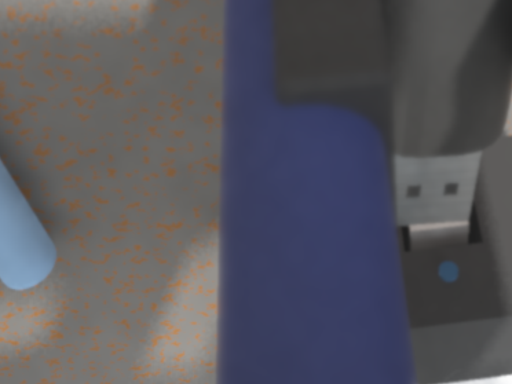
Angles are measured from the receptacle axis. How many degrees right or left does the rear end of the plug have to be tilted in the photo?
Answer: 4.5° left.

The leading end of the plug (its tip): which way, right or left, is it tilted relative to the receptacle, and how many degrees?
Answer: Left, 4.5°

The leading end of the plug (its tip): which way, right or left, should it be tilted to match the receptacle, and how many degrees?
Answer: Right, 4.5°

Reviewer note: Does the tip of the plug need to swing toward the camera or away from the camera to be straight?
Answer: The tip needs to swing 1.5° away from the camera.

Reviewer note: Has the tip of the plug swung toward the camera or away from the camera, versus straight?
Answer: The tip has swung 1.5° toward the camera.

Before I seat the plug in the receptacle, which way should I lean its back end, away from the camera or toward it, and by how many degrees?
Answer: Toward the camera, by 1.5 degrees.

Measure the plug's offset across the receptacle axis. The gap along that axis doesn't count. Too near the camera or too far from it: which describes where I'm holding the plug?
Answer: Too near the camera.

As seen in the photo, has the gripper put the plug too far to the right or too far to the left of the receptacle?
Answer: It has put it too far to the left.

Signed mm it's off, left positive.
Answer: 1.7 mm

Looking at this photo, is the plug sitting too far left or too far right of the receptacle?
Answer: It's sitting too far left.
